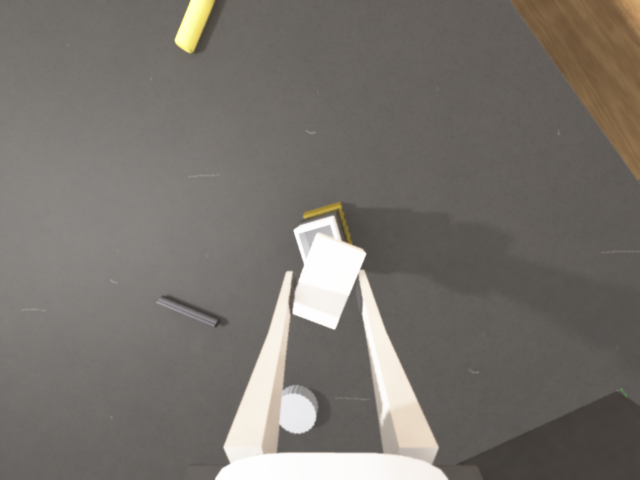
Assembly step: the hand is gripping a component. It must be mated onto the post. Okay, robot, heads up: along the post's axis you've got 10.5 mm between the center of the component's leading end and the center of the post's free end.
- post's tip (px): [322, 257]
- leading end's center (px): [325, 276]
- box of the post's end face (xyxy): [294, 219, 350, 293]
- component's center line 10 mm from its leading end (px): [325, 281]
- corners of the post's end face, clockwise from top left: [294, 229], [331, 219], [350, 283], [313, 293]
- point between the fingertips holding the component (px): [325, 275]
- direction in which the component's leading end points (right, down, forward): [0.03, -0.12, 0.99]
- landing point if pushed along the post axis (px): [327, 271]
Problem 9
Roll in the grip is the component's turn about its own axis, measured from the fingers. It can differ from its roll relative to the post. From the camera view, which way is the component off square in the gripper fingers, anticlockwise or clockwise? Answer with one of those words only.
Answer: clockwise
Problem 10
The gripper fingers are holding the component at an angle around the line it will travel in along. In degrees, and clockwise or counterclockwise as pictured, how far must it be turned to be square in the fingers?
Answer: 22 degrees, counterclockwise
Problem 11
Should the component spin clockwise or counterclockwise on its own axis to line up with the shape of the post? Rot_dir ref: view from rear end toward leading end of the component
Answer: counterclockwise
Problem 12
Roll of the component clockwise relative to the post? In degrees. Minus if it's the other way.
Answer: 38
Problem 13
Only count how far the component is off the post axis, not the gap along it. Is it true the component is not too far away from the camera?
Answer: No
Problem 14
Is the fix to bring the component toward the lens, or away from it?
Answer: Toward the lens, 8.0 mm.
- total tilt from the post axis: 6°
